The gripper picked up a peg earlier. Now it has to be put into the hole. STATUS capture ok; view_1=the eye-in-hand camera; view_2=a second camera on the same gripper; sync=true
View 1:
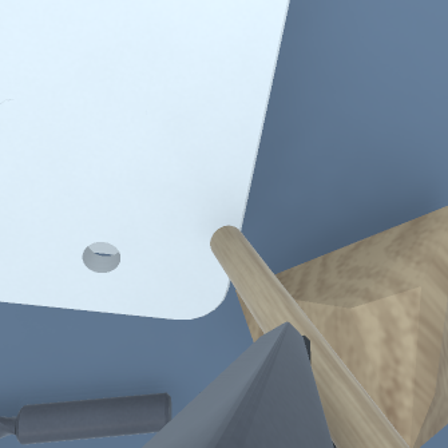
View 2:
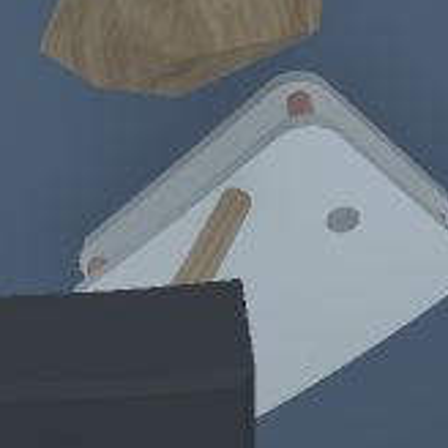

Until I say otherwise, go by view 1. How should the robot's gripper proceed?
Tilt the peg's back end 13° left and 16° to the far side, pivoting on its tip. Move the peg 20.5 mm left and 7.9 mm to the far side. Then push it straight in.

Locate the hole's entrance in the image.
[101, 257]

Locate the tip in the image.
[226, 242]

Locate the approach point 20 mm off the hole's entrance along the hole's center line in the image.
[80, 343]

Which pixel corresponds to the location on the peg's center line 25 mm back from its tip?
[274, 309]

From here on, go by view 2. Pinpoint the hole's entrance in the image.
[342, 219]

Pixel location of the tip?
[236, 200]

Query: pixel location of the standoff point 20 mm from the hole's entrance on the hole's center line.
[358, 291]

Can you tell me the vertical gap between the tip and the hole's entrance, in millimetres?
3.5

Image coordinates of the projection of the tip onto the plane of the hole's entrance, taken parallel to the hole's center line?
[236, 188]

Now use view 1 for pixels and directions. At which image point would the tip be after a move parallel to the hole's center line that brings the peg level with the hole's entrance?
[226, 229]
